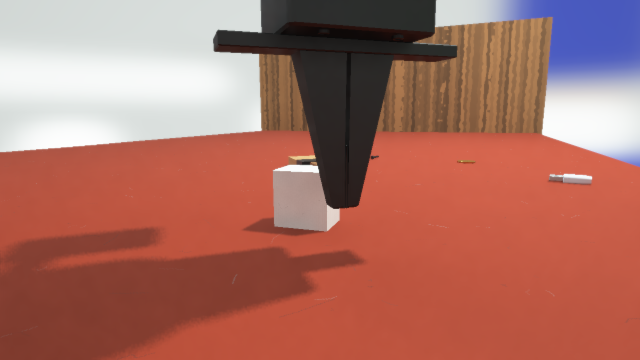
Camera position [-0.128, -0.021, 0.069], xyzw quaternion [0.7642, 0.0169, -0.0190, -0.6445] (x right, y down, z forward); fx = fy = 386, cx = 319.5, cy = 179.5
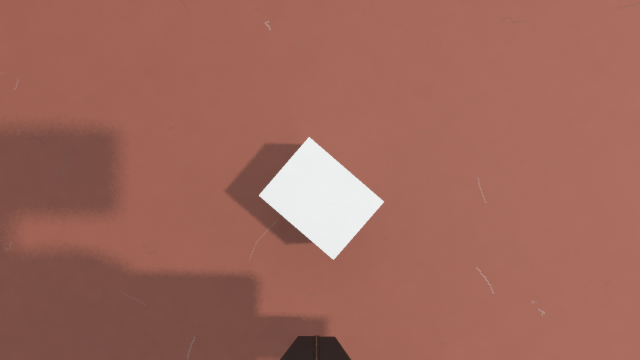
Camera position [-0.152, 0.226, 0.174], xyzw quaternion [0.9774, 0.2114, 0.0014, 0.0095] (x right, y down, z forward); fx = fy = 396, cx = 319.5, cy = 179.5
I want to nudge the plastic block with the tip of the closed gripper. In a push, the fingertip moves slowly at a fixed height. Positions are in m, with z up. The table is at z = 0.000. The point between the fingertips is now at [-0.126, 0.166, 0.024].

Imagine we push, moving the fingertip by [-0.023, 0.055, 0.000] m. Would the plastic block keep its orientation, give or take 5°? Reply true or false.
false
